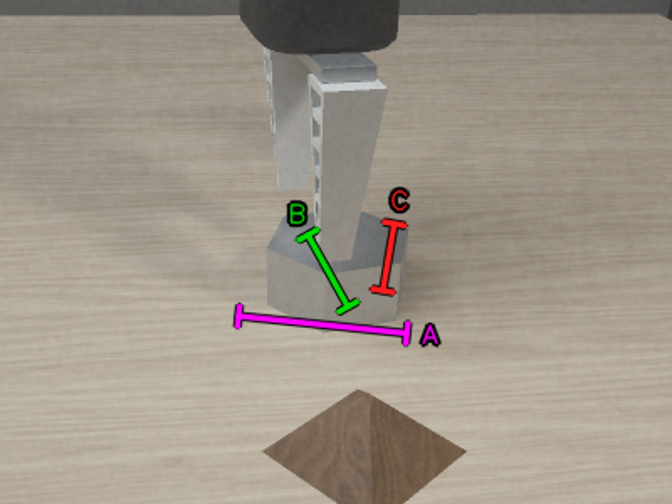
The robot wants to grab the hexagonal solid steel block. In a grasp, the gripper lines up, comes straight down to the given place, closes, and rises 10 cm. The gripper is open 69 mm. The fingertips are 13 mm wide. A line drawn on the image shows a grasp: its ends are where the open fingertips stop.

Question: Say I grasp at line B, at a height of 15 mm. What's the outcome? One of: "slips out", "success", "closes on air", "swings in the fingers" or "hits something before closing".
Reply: success
